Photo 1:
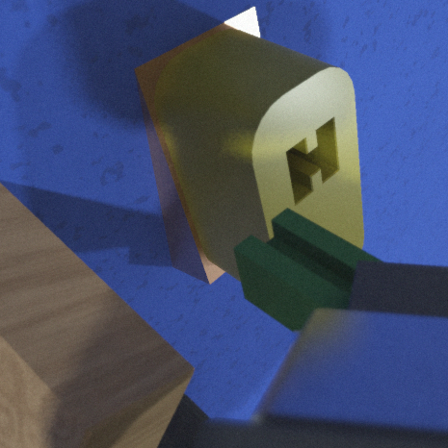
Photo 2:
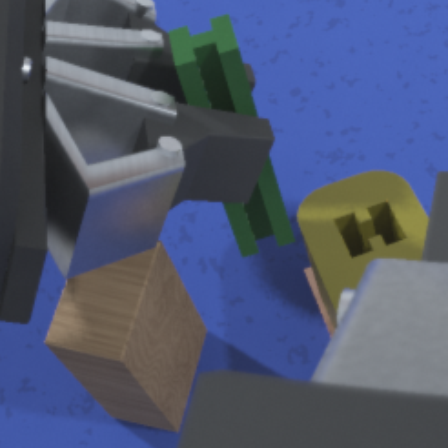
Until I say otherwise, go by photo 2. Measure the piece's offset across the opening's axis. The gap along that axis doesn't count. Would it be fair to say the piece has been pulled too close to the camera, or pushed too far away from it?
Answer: pulled
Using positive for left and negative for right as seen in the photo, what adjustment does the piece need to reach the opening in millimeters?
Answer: -26.3 mm
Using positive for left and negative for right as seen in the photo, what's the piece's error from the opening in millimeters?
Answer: +26.3 mm
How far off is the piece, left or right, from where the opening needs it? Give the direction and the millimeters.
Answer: 26.3 mm left
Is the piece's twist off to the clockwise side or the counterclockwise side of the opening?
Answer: clockwise
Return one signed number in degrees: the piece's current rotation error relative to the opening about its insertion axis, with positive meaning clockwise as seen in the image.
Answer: 3
